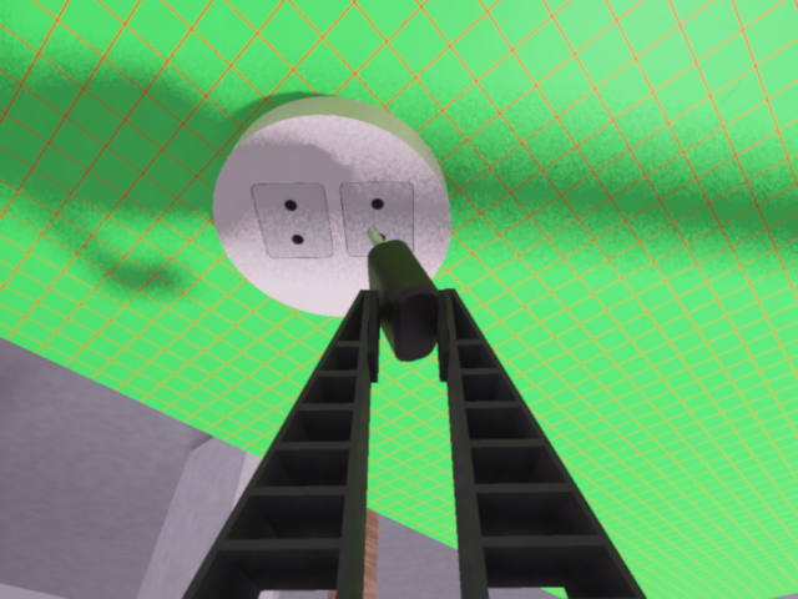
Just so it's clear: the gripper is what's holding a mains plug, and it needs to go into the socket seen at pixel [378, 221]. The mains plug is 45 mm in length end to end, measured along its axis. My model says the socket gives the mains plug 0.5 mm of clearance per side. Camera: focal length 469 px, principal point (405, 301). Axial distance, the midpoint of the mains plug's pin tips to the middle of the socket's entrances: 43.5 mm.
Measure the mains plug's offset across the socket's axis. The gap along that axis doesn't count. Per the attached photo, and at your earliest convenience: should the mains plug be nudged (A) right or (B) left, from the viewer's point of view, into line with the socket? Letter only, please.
A
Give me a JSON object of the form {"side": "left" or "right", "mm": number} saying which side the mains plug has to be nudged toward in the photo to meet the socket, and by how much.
{"side": "right", "mm": 1}
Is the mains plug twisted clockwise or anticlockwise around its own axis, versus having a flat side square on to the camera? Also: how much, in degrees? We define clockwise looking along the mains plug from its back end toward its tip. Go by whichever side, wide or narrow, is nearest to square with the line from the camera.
clockwise, 21.1°
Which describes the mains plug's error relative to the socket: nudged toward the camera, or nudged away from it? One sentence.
It's nudged toward the camera.
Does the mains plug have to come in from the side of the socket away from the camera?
No
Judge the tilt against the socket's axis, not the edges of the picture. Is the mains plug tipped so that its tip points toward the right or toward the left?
Its tip points toward the left.
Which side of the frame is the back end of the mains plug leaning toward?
Right
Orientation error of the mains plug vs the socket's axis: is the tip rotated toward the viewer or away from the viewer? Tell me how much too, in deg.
away, 3.3°
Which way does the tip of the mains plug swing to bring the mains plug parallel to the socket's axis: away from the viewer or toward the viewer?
toward
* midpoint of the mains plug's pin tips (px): (373, 252)
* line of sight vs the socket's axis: 32.8°
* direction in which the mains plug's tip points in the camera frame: [-0.36, -0.61, 0.70]
